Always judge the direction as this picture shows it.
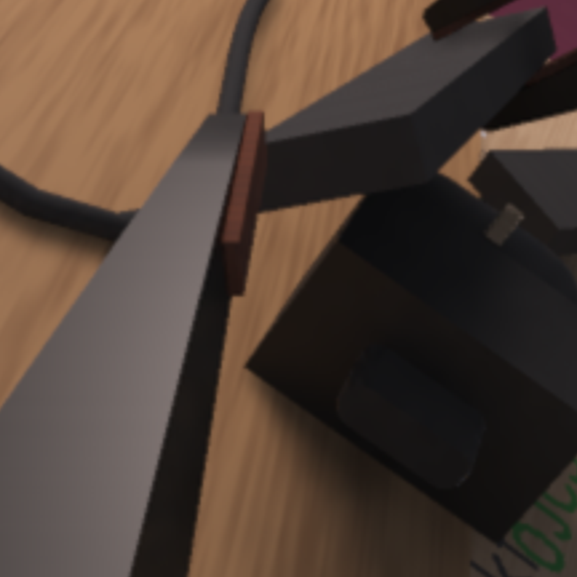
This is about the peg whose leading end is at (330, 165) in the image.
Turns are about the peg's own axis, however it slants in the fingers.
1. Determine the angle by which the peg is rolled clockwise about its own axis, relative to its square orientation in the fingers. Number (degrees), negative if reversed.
15
